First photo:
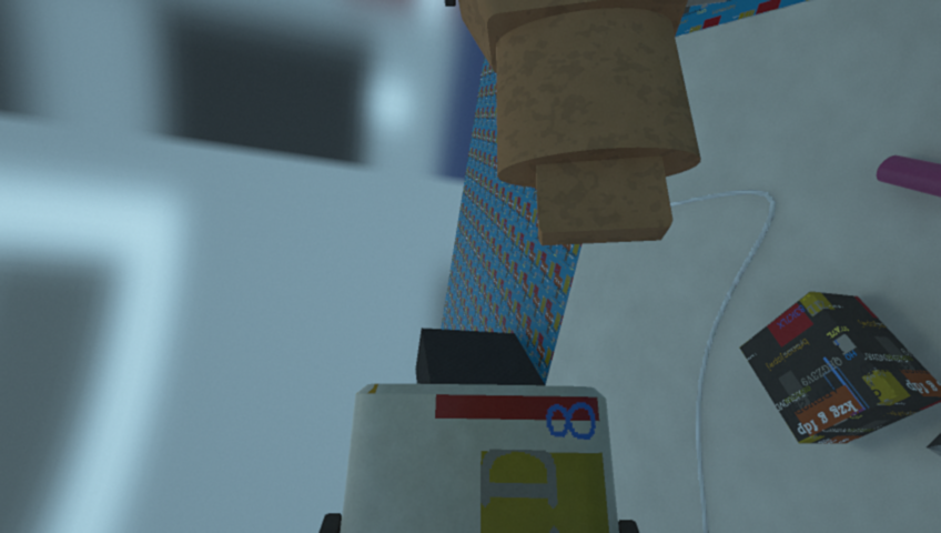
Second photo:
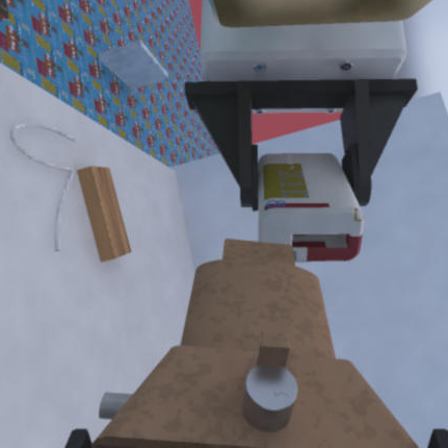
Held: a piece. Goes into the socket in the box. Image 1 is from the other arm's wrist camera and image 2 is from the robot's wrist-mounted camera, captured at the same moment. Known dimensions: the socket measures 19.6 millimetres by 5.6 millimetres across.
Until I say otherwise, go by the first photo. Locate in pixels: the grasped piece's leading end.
x=602, y=236
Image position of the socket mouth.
x=458, y=390
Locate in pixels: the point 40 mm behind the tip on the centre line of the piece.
x=581, y=40
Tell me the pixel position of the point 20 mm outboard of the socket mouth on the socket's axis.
x=461, y=276
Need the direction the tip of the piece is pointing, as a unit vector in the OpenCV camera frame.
[-0.02, 0.94, -0.35]
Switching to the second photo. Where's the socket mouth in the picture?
x=320, y=242
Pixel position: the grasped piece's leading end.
x=257, y=248
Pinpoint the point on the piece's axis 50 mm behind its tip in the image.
x=259, y=424
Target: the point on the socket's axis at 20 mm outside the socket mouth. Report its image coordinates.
x=330, y=280
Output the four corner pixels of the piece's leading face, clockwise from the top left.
x=226, y=238, x=290, y=244, x=287, y=258, x=225, y=252
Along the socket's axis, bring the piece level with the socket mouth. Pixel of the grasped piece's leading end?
x=257, y=209
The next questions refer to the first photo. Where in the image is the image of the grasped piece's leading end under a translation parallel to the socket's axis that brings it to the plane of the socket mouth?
x=618, y=385
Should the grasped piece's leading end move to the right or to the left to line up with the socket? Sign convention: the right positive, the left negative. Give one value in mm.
-23.4
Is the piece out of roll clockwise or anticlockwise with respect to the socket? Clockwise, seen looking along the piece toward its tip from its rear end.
clockwise
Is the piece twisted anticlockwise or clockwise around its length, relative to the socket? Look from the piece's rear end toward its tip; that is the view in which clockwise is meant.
clockwise
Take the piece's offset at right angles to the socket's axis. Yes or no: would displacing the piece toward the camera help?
No
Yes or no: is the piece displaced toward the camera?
Yes
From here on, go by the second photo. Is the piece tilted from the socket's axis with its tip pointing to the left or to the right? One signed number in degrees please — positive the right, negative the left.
0
